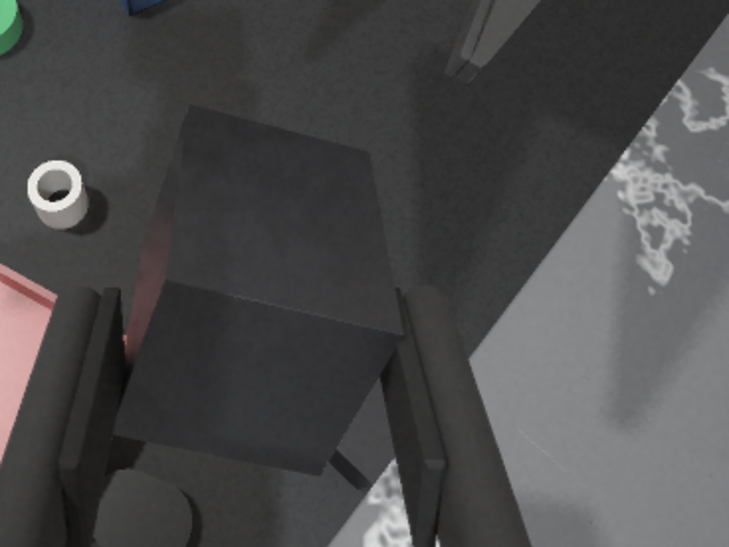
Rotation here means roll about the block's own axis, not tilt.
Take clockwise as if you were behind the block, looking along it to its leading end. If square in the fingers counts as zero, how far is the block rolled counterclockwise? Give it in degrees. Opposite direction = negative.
-17
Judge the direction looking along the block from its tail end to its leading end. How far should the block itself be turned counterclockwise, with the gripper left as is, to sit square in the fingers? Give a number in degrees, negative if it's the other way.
17
